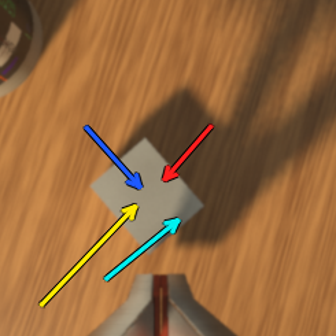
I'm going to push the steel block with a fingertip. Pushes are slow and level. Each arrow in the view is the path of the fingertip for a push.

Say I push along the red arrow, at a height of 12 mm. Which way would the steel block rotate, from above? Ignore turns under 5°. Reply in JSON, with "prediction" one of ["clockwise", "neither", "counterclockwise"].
{"prediction": "neither"}
